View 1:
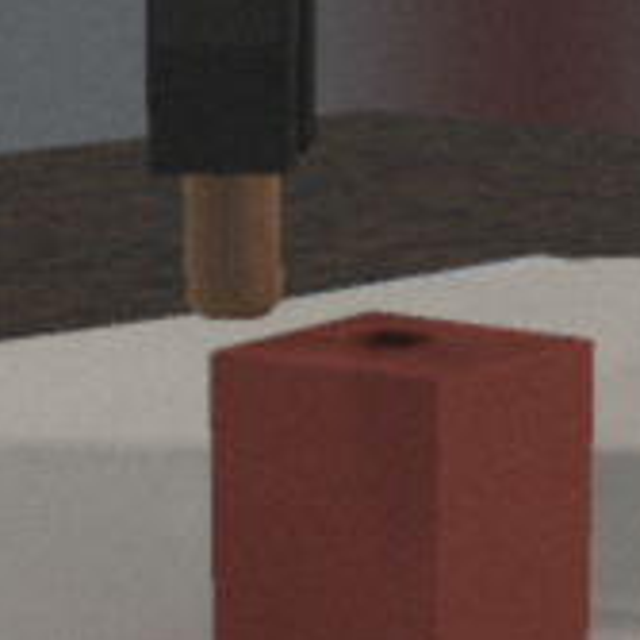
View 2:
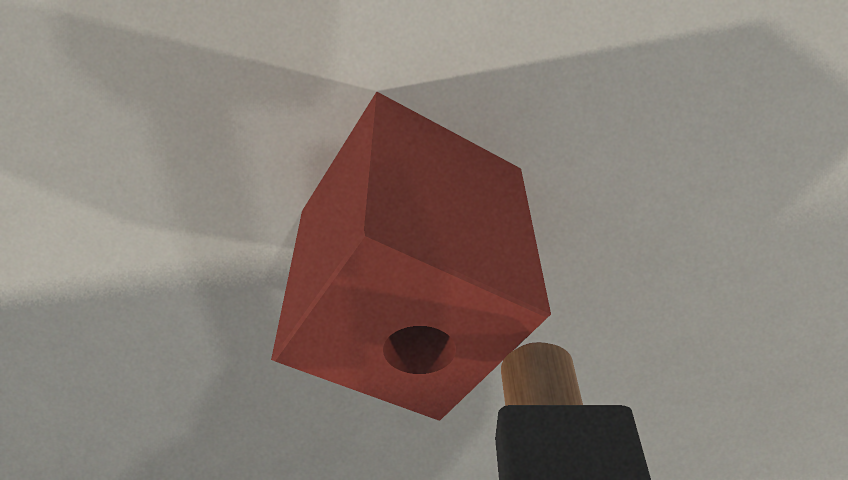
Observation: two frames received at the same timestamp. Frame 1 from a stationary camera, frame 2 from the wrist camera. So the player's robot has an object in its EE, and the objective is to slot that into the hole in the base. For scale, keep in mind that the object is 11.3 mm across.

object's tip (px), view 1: (234, 314)
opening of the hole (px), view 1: (387, 339)
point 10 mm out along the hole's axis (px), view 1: (387, 256)
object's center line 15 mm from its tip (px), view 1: (232, 190)
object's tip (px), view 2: (535, 360)
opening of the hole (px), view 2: (419, 350)
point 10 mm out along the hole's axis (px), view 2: (419, 401)
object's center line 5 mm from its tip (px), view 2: (540, 385)
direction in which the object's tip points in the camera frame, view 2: [-0.02, -0.65, 0.76]
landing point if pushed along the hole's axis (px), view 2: (533, 345)
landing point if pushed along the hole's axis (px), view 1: (234, 339)
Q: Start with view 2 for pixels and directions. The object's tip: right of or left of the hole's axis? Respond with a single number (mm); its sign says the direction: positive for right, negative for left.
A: 18
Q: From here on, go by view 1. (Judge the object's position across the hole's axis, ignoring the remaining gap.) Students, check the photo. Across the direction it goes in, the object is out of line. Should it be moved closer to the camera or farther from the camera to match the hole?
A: Closer
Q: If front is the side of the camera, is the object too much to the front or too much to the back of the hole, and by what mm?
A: Too much to the back, 1 mm.
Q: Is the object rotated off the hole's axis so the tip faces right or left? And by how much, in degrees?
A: right, 1°
